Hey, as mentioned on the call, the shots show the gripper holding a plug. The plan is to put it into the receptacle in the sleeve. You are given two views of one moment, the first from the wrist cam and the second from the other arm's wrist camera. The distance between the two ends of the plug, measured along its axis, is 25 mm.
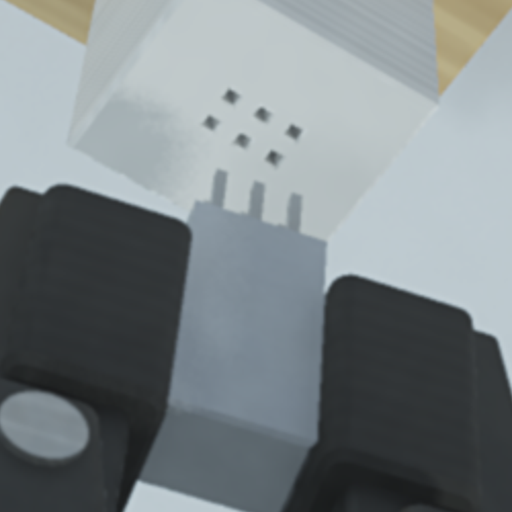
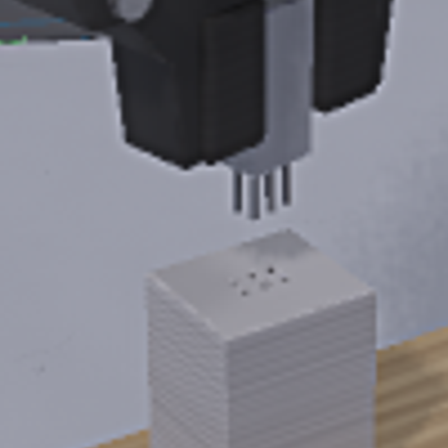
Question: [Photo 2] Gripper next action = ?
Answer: Turn the plug 14 degrees clockwise, as seen from its tail end. Then guide it straight in.
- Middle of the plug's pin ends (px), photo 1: x=251, y=202
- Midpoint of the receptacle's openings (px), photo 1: x=252, y=128
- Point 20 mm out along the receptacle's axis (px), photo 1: x=239, y=310
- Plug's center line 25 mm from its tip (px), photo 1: x=223, y=460
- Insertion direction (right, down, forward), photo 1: [-0.03, -0.43, 0.90]
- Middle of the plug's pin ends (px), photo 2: x=261, y=207
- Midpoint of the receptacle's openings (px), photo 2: x=259, y=279
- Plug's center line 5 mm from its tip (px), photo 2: x=262, y=166
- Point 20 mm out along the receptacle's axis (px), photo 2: x=258, y=118
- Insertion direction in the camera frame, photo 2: [0.05, 0.92, 0.39]
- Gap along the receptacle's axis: 9.4 mm
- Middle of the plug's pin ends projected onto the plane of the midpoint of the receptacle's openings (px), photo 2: x=262, y=282
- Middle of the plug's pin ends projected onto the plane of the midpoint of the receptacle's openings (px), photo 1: x=256, y=122
